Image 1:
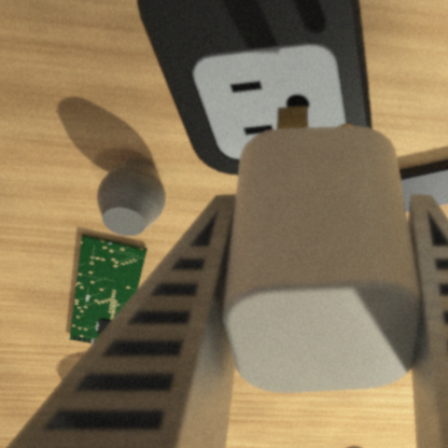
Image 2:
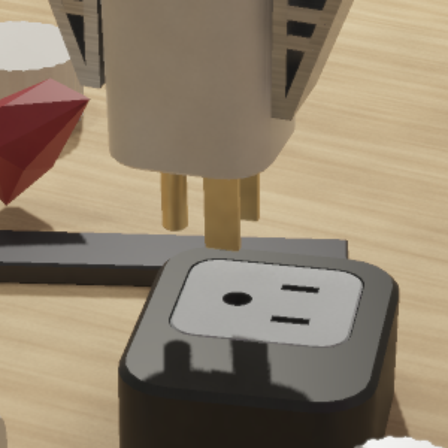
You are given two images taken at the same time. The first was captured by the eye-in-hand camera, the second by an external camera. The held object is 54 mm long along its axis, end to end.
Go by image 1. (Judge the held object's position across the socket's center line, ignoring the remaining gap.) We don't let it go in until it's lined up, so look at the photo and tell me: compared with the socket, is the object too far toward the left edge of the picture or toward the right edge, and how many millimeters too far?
Toward the right edge, 10.6 mm
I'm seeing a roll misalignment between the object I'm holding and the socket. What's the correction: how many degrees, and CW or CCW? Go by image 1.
7° CCW
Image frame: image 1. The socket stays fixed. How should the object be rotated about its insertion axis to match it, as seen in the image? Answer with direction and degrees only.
counterclockwise 7 degrees
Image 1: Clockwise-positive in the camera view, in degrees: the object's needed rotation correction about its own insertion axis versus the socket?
-7°
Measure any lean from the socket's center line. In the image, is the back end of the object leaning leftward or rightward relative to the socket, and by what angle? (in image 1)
Rightward, 2°
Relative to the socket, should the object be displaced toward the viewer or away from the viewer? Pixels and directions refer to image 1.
Away from the viewer
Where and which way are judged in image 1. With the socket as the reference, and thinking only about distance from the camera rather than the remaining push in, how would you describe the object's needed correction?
Further from the camera
